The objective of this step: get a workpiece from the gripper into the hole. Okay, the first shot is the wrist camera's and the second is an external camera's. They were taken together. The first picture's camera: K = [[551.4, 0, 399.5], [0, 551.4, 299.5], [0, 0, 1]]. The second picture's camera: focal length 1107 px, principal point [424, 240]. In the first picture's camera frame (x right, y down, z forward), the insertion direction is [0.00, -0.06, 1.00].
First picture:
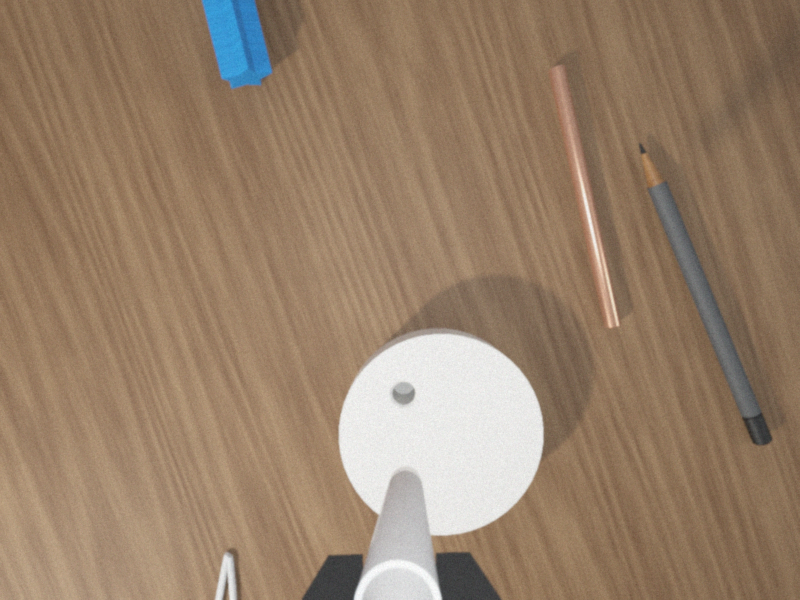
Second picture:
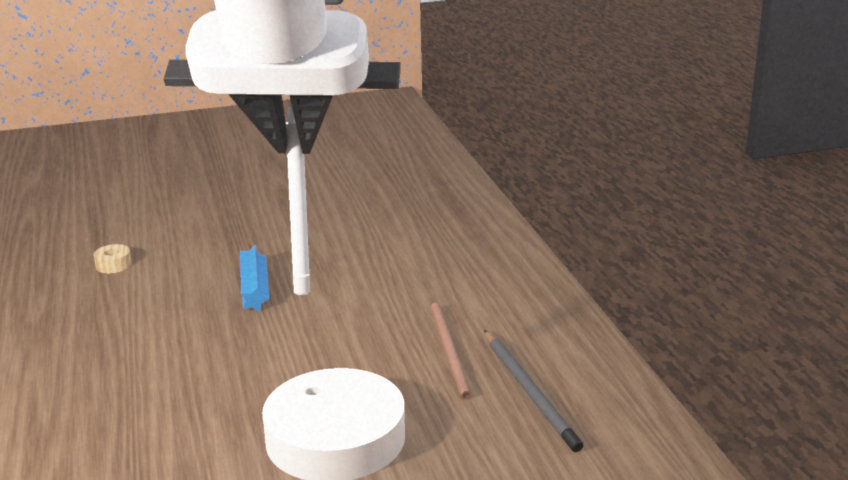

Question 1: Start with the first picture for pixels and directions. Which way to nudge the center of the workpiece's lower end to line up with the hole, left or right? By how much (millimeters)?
Right, 0.1 mm
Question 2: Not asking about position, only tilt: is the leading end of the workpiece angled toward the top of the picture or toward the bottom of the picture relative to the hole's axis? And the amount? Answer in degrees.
Down, 14 degrees
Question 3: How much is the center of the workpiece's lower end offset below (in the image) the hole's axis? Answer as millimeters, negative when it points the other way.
+8.6
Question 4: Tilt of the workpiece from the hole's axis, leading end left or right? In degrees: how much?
Right, 1 degree
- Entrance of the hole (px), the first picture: [404, 393]
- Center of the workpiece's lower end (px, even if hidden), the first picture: [405, 482]
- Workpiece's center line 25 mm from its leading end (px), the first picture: [404, 496]
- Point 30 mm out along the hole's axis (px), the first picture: [404, 412]
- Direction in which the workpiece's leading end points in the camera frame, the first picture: [0.02, 0.19, 0.98]
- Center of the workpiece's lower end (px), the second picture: [302, 293]
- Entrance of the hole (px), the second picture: [313, 389]
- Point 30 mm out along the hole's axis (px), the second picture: [309, 348]
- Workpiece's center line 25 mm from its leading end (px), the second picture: [300, 251]
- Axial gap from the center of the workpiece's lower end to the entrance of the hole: 72.9 mm
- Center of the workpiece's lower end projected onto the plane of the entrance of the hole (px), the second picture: [310, 397]
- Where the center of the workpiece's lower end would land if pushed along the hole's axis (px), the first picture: [403, 414]
